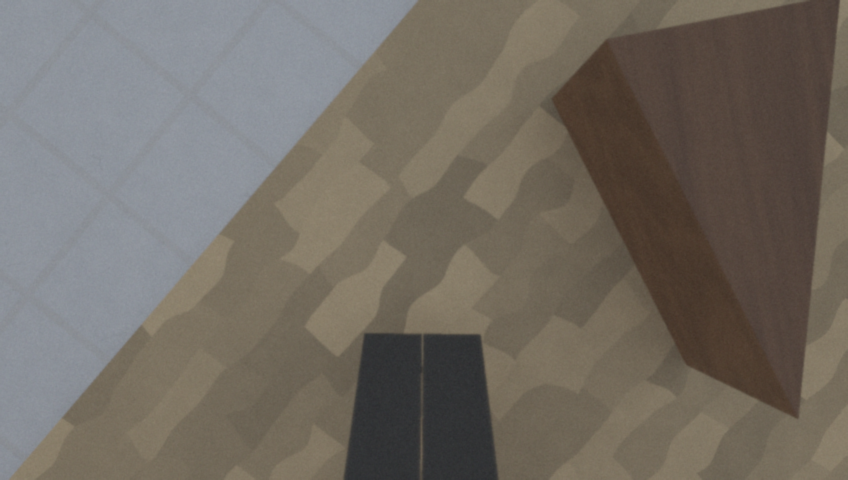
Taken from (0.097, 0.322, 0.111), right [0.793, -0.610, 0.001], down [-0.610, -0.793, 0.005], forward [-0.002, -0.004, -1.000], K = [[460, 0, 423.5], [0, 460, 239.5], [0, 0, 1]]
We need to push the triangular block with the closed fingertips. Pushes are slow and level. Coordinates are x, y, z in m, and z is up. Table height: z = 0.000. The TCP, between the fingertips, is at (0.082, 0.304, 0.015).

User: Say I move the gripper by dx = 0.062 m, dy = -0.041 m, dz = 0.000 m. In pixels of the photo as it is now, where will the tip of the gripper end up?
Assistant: (777, 322)

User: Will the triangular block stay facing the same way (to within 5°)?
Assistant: No

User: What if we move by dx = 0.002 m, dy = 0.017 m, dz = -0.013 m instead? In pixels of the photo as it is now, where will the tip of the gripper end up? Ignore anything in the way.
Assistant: (384, 273)

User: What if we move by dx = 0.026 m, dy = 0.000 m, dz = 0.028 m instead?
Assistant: (560, 291)

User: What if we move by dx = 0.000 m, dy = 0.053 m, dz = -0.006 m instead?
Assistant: (275, 152)
